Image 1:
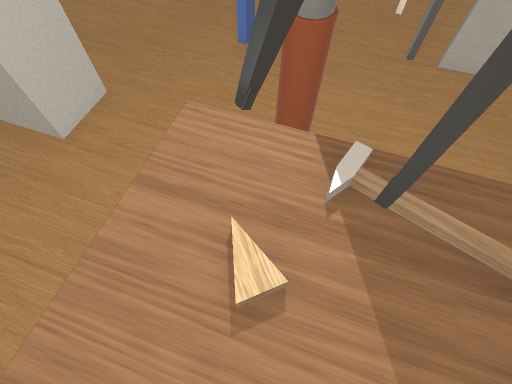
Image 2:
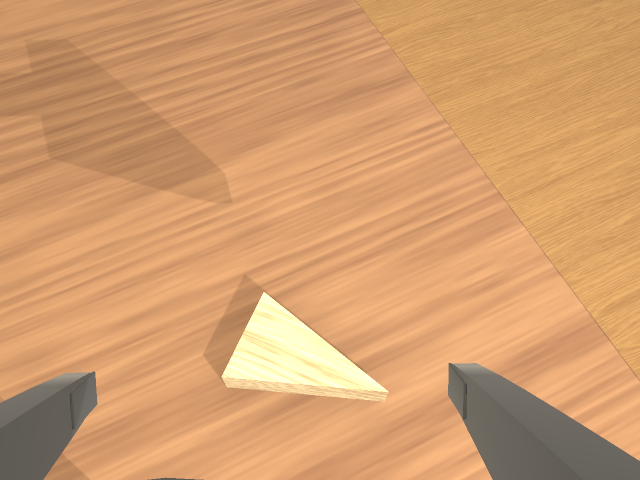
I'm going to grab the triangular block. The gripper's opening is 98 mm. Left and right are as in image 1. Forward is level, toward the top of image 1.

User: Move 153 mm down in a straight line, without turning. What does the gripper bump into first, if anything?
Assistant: The table
